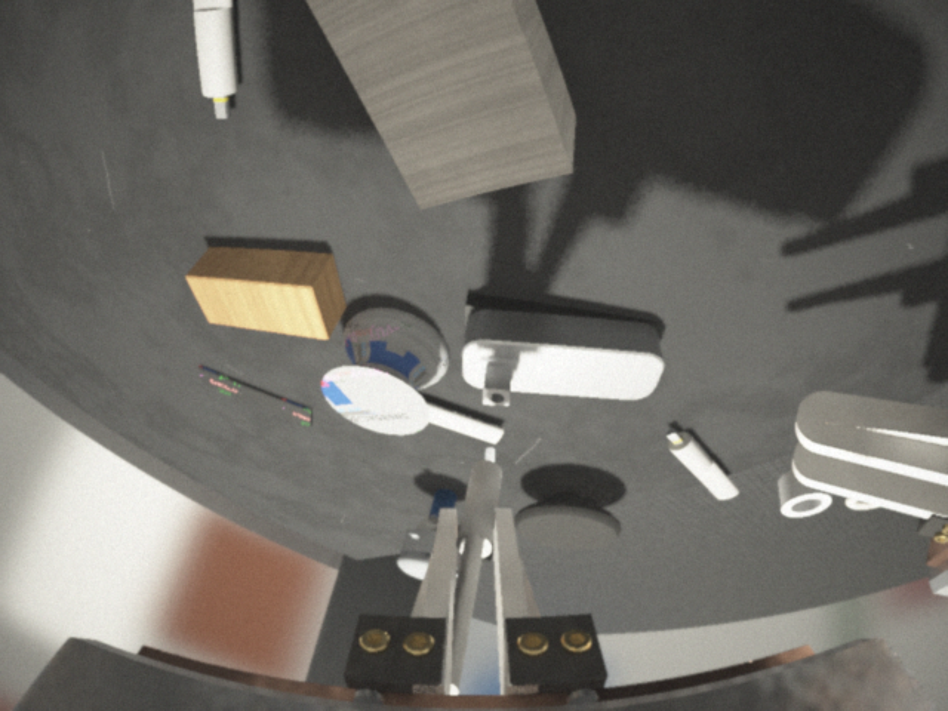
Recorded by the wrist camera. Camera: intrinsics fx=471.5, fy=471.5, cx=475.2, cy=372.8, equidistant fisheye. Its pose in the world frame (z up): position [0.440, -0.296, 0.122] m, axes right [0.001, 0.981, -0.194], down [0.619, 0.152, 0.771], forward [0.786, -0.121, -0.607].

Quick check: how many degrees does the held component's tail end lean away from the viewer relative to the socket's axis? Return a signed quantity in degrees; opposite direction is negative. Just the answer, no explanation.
-15
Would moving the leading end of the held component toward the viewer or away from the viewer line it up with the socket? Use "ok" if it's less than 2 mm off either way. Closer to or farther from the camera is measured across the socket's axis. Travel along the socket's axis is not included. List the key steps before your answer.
Tip at (490, 452), socket at (496, 398)
Gap along the axis ≈ 16.7 mm
Pushed straight in, it lands at (494, 410)
Its miss has a component of 12.0 px away from the viewer
Scale that way ≈ 1.68 px/mm
Offset = 12.0 / 1.68 = 7.1 mm
Answer: toward
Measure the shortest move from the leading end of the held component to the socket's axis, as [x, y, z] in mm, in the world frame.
[-7.1, 0.4, 0.0]
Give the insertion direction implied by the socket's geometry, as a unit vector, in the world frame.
[0.00, -0.10, -1.00]
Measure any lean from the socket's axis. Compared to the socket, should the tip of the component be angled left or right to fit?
Left.
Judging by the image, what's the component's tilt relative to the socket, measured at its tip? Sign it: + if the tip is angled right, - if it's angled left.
3°
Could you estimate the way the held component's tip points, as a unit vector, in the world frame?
[0.26, -0.04, -0.96]
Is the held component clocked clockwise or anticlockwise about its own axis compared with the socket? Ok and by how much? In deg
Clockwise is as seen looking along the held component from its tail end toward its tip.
Hard to tell from this view: somewhere between 33° clockwise and 9° anticlockwise. A closer look or another angle would help.
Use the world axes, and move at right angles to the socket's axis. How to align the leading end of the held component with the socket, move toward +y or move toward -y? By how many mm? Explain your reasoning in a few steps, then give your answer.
Move to the right ≈ 0.3 mm, along [0.02, 1.00, -0.10]
Move away from the viewer ≈ -7.1 mm, along [1.00, -0.02, 0.00]
y: 0.3 × 1.0 + -7.1 × -0.02 = 0.4 mm
Answer: +y, 0.4 mm
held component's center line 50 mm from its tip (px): (465, 590)
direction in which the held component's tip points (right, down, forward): [0.15, -0.59, 0.79]
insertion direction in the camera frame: [0.10, -0.78, 0.62]
